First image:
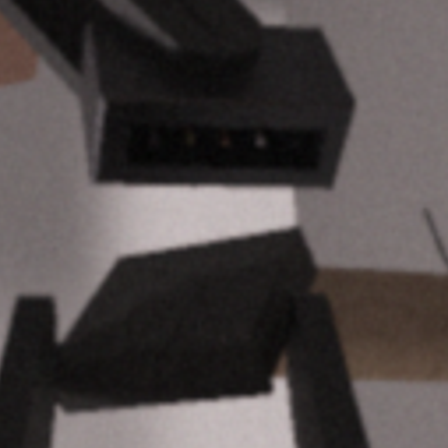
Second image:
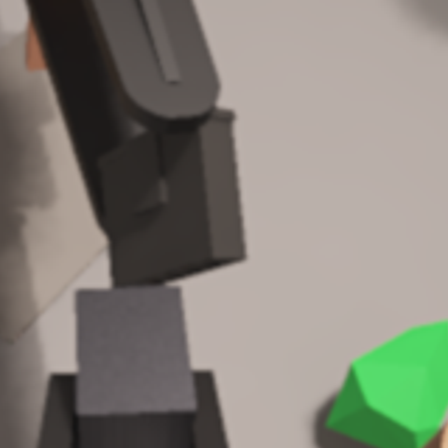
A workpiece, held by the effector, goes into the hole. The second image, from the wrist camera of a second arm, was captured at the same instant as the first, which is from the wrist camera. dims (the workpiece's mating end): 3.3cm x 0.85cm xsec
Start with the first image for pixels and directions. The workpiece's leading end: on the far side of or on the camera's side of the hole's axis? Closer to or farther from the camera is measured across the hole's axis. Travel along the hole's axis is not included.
Far side
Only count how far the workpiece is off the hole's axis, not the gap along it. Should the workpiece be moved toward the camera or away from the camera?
toward the camera
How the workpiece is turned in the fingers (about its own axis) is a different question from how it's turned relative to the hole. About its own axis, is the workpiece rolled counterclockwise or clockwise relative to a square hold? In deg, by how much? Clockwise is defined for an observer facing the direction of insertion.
24° counterclockwise
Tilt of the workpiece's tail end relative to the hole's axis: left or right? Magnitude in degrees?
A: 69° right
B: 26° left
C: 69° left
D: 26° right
B
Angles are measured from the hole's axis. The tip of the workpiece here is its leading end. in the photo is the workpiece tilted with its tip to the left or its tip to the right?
right
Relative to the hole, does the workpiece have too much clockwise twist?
No.
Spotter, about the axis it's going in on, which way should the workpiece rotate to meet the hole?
Clockwise
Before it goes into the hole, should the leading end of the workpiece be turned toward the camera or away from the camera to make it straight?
toward
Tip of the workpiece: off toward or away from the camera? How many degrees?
Away, 13°
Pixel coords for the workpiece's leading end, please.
(215, 261)
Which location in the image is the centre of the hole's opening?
(227, 148)
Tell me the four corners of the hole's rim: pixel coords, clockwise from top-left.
(131, 123), (329, 129), (317, 170), (125, 166)
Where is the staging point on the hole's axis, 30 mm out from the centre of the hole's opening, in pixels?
(263, 271)
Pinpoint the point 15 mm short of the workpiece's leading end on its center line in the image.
(184, 318)
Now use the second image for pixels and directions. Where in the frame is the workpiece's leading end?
(175, 276)
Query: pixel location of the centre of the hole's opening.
(127, 356)
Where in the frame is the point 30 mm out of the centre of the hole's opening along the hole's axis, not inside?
(119, 238)
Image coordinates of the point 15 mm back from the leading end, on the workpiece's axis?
(168, 203)
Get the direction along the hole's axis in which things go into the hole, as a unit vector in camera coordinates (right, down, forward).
[0.05, 0.78, -0.63]
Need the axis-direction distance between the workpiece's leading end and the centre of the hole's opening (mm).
16.5
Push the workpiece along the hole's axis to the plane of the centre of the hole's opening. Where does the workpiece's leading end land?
(183, 345)
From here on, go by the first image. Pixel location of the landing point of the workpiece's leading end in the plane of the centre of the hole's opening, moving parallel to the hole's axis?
(199, 196)
